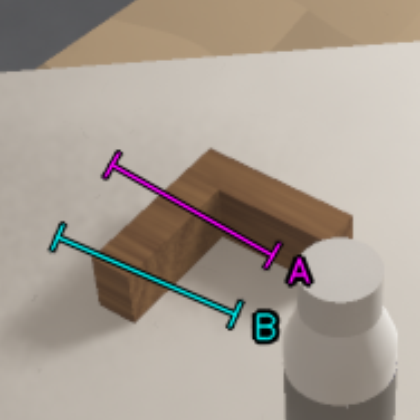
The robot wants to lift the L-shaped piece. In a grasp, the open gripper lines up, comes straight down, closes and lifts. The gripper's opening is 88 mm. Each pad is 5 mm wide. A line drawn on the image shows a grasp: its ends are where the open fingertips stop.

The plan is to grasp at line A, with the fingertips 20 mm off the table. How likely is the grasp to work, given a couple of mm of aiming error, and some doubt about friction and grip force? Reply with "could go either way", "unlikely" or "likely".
likely
